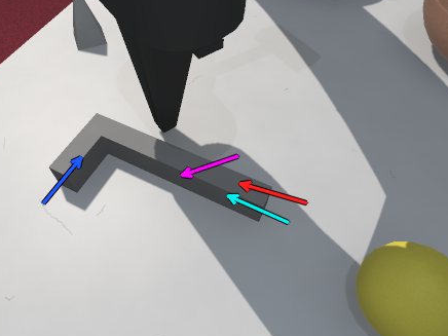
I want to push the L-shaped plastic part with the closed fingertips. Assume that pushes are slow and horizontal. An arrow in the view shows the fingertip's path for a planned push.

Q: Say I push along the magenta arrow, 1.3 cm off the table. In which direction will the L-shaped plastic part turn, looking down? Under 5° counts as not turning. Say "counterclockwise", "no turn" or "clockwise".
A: clockwise
